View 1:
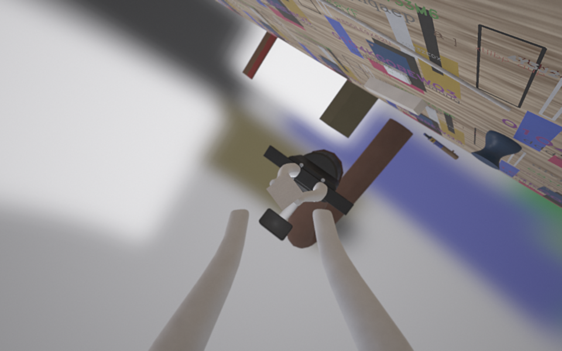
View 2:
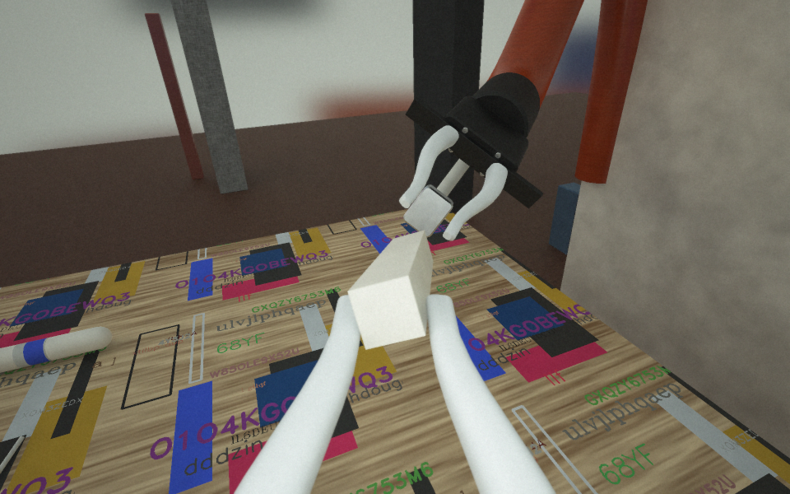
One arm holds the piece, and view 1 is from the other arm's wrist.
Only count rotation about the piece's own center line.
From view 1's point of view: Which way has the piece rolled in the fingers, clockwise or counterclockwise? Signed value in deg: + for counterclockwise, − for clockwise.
-16
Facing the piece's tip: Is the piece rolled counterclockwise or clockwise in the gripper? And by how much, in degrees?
clockwise, 16 degrees
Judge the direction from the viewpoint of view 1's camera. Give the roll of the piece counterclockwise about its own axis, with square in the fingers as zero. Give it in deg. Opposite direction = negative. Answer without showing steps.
-16
